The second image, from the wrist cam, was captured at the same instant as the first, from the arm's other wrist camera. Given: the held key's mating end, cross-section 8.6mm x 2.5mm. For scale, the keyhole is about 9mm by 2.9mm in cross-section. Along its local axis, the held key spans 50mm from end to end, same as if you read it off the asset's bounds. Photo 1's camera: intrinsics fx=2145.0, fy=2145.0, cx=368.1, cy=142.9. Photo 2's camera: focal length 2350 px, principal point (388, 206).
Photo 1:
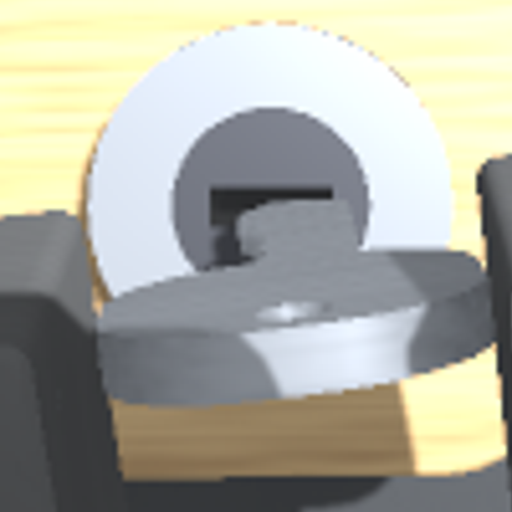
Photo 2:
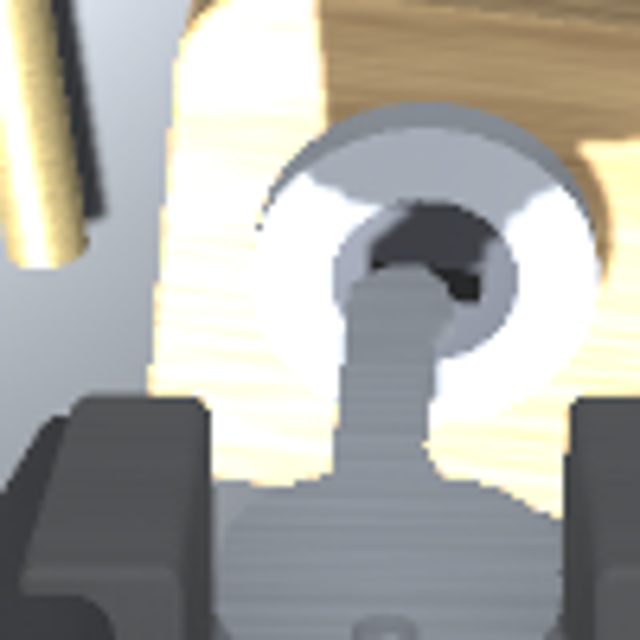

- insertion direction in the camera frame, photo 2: [0.02, -0.49, 0.87]
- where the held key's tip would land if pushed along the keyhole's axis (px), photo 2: (407, 272)
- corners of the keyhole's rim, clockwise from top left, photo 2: (368, 259), (485, 272), (480, 304), (364, 291)
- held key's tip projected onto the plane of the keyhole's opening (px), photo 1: (290, 216)

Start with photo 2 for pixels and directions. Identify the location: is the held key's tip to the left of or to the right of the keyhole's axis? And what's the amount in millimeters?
left, 1 mm

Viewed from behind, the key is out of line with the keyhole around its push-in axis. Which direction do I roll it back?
Clockwise
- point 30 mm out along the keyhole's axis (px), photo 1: (259, 257)
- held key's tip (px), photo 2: (407, 279)

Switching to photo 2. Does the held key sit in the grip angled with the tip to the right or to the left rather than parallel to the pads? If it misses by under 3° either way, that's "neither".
neither

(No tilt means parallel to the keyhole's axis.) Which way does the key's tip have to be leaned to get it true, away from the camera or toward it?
Toward

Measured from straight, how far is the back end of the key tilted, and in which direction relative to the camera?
2.2°, toward the camera
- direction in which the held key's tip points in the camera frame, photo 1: [-0.04, -0.11, 0.99]
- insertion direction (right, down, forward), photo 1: [-0.02, -0.07, 1.00]
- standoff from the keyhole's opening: 1 mm
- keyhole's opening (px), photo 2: (424, 282)

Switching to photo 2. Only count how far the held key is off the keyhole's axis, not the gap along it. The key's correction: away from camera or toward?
Away from the camera.
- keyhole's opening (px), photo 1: (270, 206)
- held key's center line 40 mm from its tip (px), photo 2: (388, 596)
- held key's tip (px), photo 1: (290, 217)
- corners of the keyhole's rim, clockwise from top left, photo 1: (209, 187), (332, 186), (332, 225), (209, 226)

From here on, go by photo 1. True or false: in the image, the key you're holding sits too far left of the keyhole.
False

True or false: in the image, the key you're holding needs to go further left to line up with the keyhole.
True
